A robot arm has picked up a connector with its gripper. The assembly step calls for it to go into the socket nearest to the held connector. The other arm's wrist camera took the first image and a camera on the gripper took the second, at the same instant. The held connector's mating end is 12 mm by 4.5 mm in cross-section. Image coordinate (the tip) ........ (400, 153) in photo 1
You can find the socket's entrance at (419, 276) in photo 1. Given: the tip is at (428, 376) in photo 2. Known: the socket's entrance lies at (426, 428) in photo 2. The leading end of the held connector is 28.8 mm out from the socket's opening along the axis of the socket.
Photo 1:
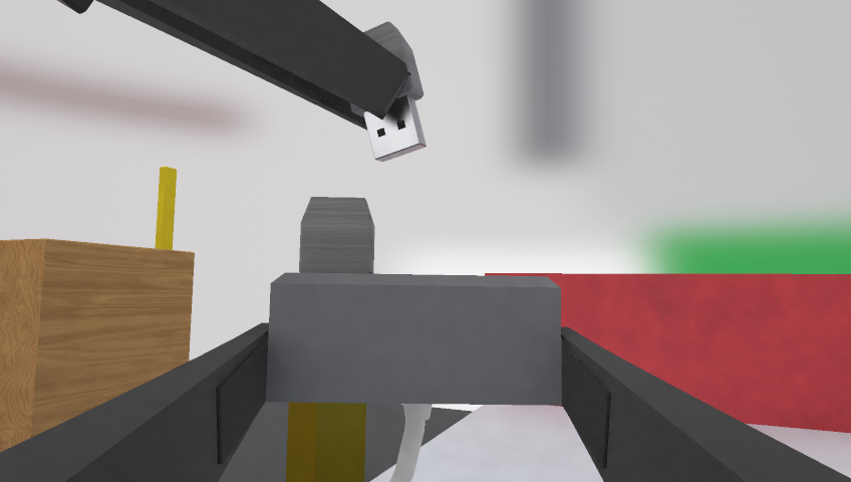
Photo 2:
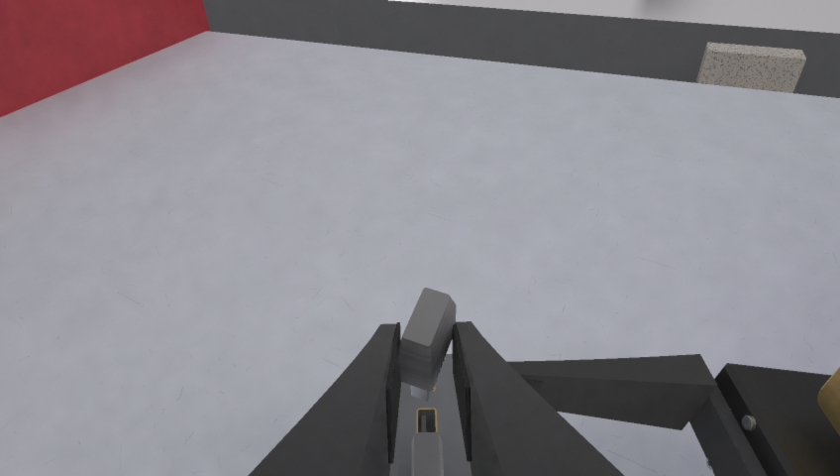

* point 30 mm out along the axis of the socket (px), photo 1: (421, 150)
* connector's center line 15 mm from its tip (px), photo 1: (385, 93)
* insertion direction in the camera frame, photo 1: [-0.01, 1.00, -0.10]
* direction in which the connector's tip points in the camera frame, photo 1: [0.24, 0.97, -0.08]
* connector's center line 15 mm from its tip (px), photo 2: (427, 348)
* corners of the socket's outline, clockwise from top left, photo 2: (417, 409), (434, 409), (436, 448), (418, 448)
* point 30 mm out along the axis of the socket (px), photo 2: (423, 358)
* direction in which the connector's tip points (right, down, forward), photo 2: [0.02, 0.62, 0.79]
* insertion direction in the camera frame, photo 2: [0.03, 0.80, 0.60]
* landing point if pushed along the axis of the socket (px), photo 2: (431, 443)
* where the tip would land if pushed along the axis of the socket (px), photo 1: (398, 275)
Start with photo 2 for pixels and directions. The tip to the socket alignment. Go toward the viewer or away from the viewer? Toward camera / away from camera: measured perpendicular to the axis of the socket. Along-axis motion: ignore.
away
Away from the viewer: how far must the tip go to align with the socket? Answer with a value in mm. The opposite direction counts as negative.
4.9
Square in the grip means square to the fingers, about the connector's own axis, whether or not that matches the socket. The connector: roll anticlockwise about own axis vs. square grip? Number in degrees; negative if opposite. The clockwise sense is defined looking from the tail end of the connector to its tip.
-22
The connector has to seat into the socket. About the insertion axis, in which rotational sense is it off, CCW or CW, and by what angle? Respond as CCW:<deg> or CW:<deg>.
CW:22
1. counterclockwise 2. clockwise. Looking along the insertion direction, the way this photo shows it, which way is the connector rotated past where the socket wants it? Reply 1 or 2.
2
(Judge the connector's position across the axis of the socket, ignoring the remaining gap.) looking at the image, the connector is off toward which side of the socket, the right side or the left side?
the right side
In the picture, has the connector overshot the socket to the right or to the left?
It has overshot to the right.
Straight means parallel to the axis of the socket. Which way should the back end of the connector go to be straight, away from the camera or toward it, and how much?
Away from the camera, 15 degrees.
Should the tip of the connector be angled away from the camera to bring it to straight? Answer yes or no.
no
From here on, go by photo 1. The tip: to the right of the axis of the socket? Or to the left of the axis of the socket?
left
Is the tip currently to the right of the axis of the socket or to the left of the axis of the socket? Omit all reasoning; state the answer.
left
